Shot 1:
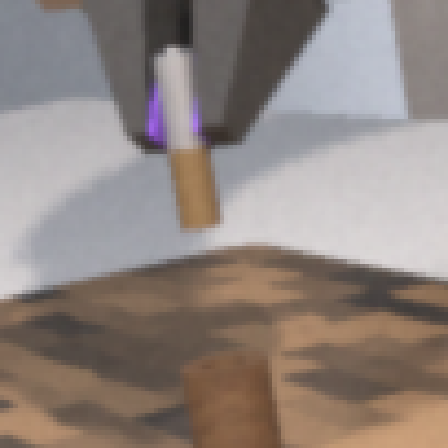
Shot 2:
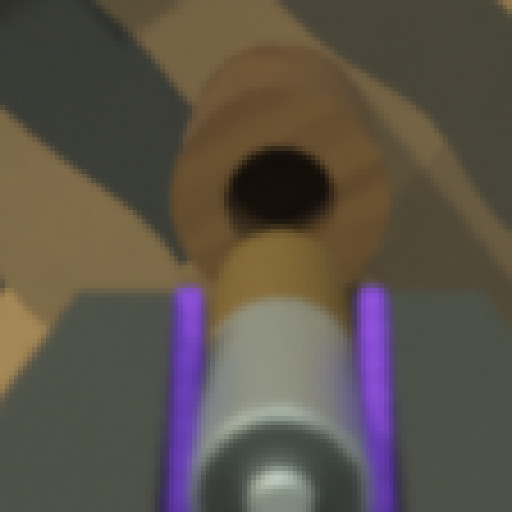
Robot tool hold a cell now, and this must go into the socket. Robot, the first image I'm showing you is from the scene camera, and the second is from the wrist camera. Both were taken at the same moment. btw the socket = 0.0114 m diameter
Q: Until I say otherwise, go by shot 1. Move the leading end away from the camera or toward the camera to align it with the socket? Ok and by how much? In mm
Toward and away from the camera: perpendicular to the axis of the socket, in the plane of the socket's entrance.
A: 0.0 mm

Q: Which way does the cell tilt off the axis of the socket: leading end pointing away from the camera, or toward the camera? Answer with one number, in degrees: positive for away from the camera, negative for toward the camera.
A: 0.2

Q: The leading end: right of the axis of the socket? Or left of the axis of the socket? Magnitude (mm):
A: 0.0 mm
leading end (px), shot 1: (201, 227)
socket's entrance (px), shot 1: (224, 362)
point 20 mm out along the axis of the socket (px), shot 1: (211, 284)
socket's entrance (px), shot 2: (280, 200)
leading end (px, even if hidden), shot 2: (280, 292)
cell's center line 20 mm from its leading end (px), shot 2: (280, 368)
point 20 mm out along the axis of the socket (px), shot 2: (280, 248)
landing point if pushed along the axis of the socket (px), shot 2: (280, 200)
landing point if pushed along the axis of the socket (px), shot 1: (224, 362)

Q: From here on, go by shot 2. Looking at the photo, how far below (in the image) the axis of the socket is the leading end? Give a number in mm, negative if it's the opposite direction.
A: 0.0

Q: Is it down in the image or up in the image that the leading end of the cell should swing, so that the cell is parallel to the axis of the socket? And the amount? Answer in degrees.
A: 0.2° up
